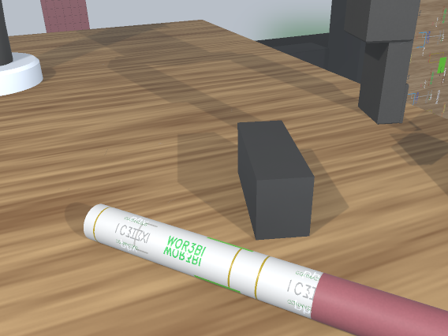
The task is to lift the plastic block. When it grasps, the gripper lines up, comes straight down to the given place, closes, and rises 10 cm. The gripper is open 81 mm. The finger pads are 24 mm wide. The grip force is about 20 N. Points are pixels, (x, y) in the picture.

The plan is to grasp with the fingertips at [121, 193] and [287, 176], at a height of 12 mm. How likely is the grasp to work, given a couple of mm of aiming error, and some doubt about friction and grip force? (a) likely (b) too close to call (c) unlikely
c
